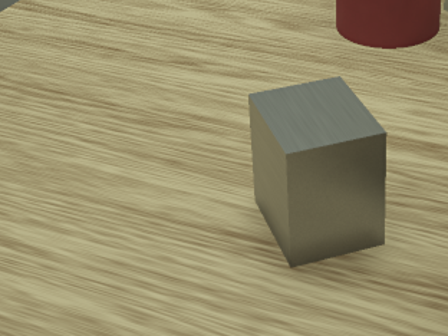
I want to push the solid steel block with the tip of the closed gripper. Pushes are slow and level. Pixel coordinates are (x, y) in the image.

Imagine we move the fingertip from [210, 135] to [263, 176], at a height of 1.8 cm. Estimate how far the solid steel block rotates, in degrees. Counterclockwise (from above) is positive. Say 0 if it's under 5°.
10
